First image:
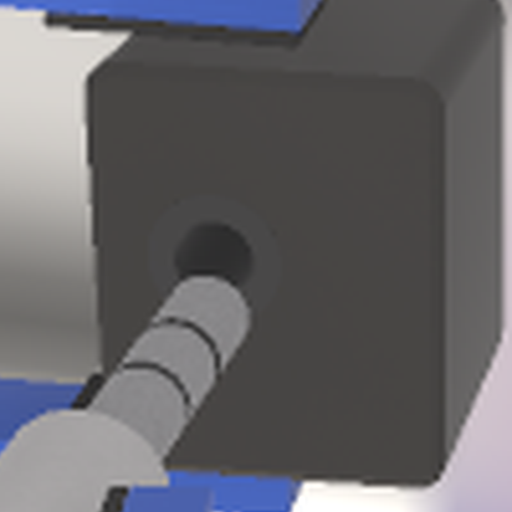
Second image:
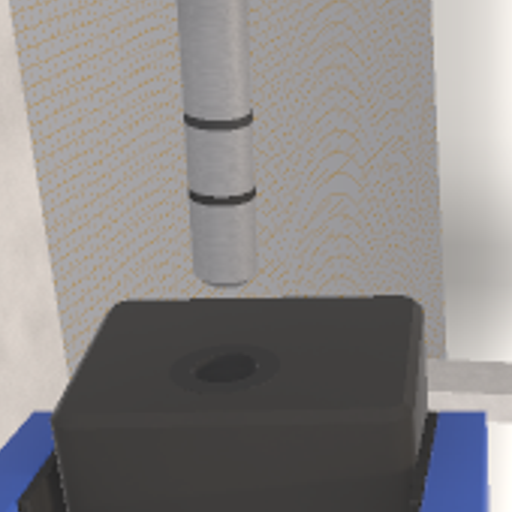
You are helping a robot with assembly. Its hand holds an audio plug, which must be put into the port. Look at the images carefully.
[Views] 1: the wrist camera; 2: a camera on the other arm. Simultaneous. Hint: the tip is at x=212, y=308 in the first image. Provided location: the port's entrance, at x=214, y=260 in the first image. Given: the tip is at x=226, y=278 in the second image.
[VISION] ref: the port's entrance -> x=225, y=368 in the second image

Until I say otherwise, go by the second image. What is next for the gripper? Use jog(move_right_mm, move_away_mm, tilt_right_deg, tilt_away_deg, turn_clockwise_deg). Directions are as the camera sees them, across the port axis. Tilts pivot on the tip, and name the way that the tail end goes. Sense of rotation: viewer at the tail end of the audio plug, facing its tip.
jog(-1.1, -2.0, -3, 2, 0)
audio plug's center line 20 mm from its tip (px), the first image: x=133, y=422
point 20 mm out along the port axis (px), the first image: x=144, y=349
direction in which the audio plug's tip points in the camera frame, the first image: [0.17, -0.48, 0.86]
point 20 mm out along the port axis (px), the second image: x=202, y=180
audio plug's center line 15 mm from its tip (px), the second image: x=219, y=134
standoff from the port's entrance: 9 mm
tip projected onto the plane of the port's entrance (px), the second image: x=235, y=358
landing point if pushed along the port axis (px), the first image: x=241, y=270
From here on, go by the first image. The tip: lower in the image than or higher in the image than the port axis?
lower
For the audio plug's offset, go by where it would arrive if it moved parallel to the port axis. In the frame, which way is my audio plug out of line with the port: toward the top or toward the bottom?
bottom
